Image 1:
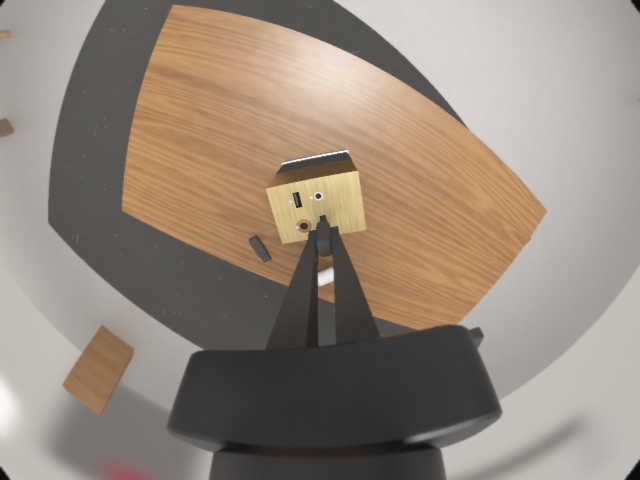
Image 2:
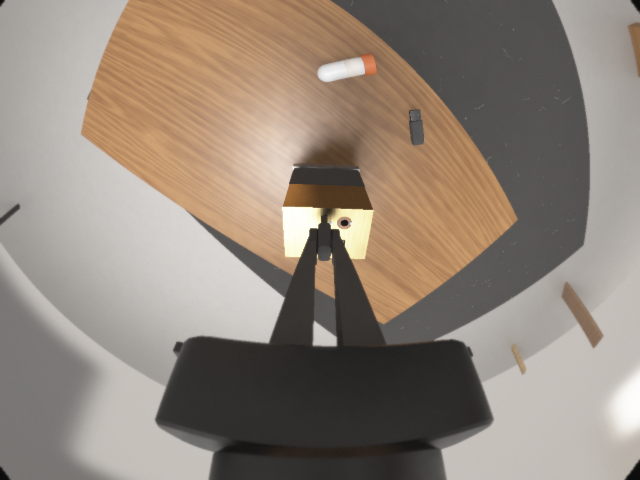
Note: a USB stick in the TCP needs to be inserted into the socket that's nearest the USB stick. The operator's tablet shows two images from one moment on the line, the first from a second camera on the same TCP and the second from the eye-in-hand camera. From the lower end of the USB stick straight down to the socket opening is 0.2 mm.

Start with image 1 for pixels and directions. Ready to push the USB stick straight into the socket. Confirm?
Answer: Yes. It's lined up and straight, so guide it straight in.
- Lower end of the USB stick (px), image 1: [324, 222]
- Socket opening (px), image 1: [323, 222]
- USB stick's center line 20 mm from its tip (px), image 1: [324, 234]
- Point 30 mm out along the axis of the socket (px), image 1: [323, 241]
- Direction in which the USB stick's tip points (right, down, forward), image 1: [0.02, -0.48, 0.88]
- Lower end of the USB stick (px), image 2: [324, 222]
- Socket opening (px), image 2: [324, 222]
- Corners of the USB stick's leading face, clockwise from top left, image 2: [321, 215], [327, 215], [326, 228], [320, 228]
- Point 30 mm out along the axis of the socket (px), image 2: [324, 245]
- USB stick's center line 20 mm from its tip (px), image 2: [324, 236]
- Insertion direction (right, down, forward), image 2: [0.01, -0.57, 0.82]
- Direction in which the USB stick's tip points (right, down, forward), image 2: [0.01, -0.57, 0.82]
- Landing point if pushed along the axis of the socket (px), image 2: [324, 222]
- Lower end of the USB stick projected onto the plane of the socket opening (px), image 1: [324, 222]
